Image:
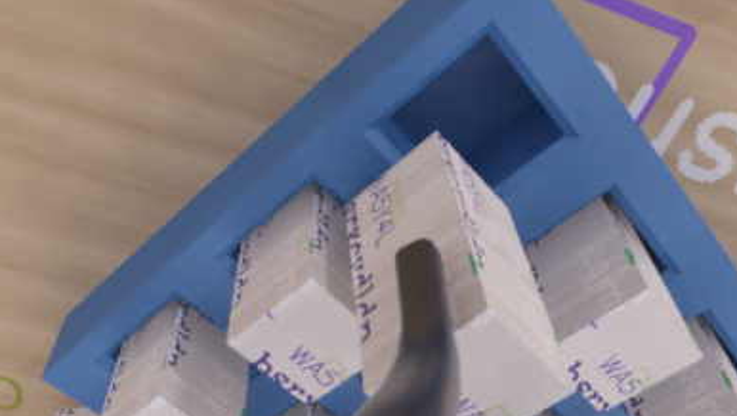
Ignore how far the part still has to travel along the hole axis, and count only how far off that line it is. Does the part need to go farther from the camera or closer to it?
Closer to the camera, by 7.0 mm.
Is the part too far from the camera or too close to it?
Too far from the camera, by 7.0 mm.
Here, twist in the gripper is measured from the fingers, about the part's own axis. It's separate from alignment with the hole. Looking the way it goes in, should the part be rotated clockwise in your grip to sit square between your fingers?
Yes
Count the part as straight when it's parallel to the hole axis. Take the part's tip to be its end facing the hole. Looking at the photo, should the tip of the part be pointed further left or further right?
It should be pointed further right.
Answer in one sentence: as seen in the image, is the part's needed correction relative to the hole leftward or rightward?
Its needed correction is rightward.
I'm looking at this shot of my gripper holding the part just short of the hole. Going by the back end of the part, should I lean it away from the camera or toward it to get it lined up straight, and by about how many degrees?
Toward the camera, 2°
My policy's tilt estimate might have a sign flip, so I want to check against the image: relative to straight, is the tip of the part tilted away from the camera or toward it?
The tip is tilted toward the camera.
